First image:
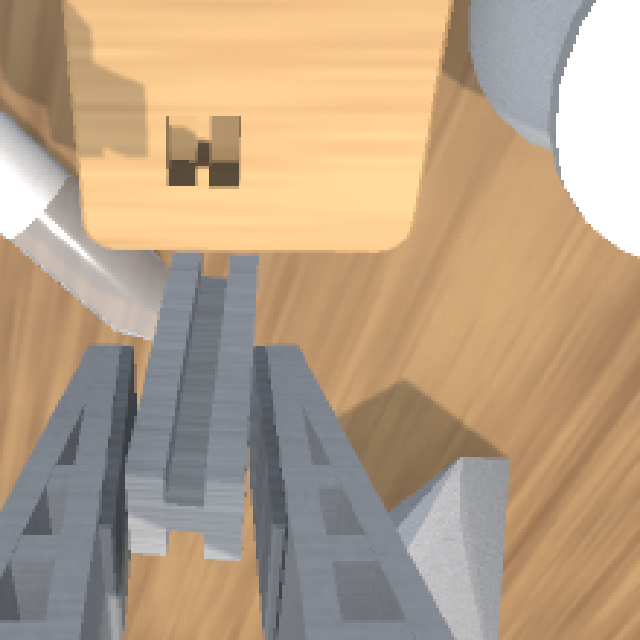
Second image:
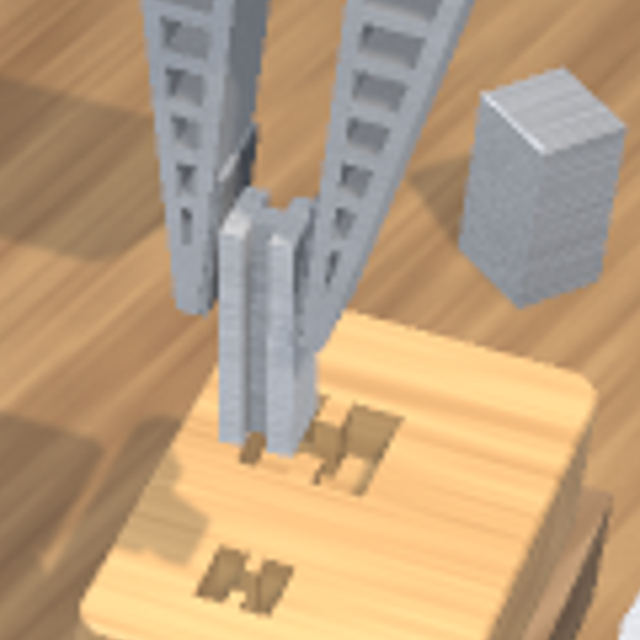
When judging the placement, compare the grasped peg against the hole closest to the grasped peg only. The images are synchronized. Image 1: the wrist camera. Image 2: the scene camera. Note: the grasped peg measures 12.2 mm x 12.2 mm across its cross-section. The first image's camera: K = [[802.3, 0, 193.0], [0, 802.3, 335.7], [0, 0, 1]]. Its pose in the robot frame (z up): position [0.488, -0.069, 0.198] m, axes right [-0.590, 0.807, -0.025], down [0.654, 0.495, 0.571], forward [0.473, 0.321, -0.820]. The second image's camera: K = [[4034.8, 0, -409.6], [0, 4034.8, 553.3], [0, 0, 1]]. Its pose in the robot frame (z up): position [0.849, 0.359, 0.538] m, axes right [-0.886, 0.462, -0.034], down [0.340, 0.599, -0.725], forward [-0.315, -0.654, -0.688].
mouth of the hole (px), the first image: (203, 152)
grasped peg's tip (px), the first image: (215, 289)
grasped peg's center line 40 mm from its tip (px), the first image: (188, 492)
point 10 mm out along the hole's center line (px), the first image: (202, 174)
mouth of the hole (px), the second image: (244, 581)
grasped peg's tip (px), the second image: (268, 425)
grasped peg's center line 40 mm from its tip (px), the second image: (269, 234)
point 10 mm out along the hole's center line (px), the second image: (249, 538)
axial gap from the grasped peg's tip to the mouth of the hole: 40 mm
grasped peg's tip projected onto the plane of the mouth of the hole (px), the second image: (248, 603)
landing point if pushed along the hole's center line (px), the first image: (215, 177)
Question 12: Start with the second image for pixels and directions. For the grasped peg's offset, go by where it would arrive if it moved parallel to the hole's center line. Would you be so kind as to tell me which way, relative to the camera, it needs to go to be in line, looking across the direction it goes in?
Away from the camera
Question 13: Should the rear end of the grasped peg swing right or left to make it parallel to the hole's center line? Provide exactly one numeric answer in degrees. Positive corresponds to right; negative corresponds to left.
4
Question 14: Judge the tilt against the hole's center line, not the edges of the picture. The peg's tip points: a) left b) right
b
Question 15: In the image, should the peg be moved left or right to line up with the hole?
Left
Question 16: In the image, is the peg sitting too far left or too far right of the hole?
Right
